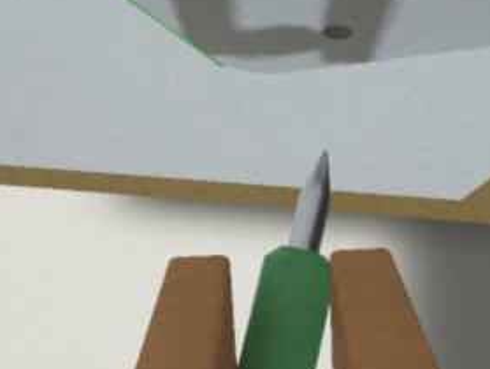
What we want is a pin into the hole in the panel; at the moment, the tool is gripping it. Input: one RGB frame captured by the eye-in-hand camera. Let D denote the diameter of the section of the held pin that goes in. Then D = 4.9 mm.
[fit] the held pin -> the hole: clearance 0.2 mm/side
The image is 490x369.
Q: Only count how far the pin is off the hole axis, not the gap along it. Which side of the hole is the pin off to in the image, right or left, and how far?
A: Left, 1 mm
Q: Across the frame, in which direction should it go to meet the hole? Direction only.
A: right
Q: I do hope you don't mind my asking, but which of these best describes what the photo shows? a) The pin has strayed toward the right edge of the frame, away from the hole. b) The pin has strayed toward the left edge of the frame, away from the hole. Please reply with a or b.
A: b
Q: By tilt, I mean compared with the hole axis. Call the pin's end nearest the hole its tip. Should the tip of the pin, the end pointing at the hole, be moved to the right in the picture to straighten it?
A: No
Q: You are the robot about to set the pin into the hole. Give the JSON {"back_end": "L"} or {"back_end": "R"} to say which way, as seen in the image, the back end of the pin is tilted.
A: {"back_end": "L"}
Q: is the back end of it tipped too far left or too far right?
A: left
